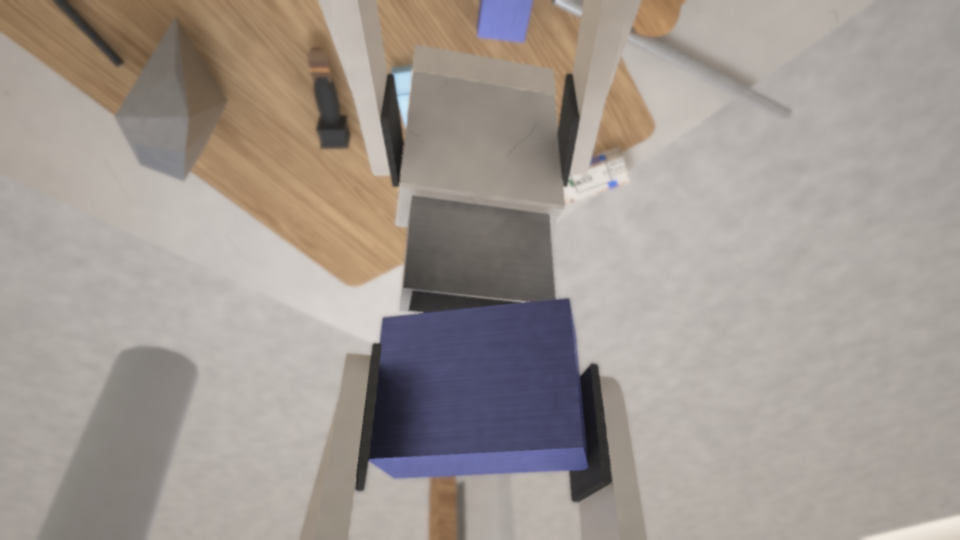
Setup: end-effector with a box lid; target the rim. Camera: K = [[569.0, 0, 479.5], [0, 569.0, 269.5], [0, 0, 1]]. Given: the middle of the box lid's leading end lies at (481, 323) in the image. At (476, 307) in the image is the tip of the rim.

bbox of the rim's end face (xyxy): [399, 287, 556, 326]
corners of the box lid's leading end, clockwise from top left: (382, 316), (569, 296), (575, 331), (405, 346)
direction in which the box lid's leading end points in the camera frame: [0.01, -0.84, 0.55]
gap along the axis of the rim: 6.0 mm

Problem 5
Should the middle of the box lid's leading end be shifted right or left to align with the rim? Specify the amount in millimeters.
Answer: left, 0.9 mm

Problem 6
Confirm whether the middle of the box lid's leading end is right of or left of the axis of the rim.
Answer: right

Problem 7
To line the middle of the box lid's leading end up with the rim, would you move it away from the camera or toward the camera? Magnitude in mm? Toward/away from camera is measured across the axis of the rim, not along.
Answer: away, 4.8 mm

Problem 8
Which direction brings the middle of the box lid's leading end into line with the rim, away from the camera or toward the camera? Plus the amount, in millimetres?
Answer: away, 4.8 mm

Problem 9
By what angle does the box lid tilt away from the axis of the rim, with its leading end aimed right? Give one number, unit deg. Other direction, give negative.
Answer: 0

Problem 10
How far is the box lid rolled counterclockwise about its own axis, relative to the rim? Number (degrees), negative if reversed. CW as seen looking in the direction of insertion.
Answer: 24

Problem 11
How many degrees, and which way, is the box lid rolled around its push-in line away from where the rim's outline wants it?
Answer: 24° counterclockwise.

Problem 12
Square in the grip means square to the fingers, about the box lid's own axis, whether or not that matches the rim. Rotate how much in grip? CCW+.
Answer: -24°
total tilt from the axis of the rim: 0°
